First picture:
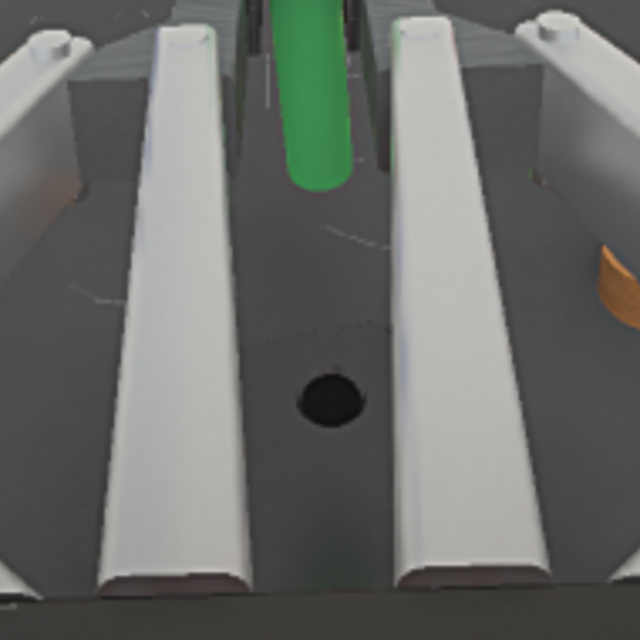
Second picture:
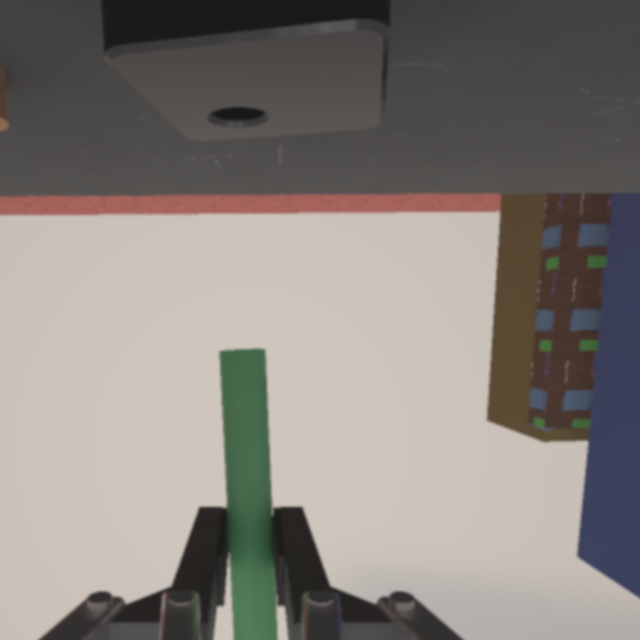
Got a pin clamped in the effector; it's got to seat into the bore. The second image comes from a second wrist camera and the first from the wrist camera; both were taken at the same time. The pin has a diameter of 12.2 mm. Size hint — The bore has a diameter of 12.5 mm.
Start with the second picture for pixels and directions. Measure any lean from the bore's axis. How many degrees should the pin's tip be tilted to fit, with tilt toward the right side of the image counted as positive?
2°
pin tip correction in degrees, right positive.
2
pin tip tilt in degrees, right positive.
-2
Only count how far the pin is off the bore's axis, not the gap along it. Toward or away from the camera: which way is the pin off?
Away from the camera
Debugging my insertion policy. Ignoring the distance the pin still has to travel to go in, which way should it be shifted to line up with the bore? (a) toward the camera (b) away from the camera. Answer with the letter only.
a
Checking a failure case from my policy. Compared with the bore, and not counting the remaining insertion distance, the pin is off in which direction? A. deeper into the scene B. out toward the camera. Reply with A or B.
A
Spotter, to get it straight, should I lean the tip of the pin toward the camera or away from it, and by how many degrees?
Toward the camera, 6°
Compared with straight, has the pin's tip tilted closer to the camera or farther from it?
Farther from the camera.
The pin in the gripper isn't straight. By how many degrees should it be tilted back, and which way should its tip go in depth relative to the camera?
6°, tip toward the camera
